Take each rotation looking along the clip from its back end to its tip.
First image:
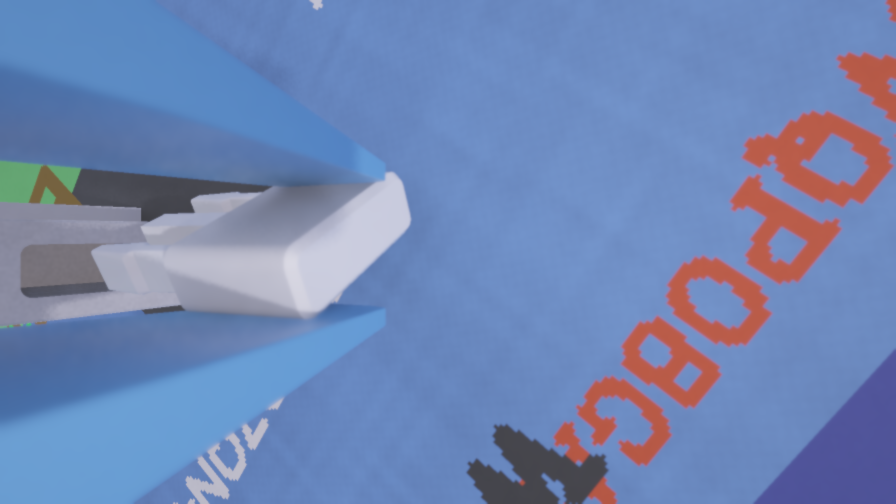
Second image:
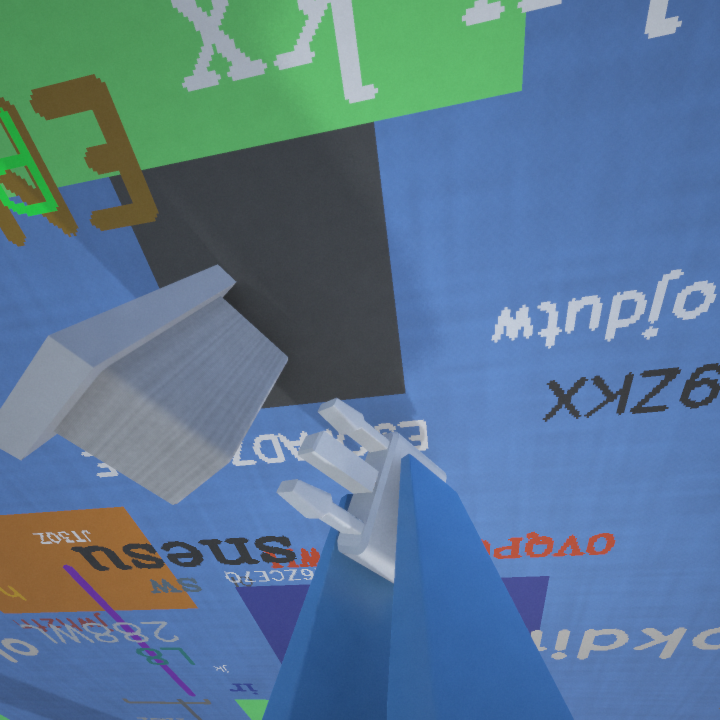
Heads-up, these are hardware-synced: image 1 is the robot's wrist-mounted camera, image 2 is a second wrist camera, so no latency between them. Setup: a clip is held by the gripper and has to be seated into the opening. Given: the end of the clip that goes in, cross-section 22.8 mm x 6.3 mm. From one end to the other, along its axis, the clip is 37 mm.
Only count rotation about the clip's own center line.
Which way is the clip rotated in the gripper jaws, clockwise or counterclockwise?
Counterclockwise
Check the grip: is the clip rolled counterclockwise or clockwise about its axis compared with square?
Counterclockwise
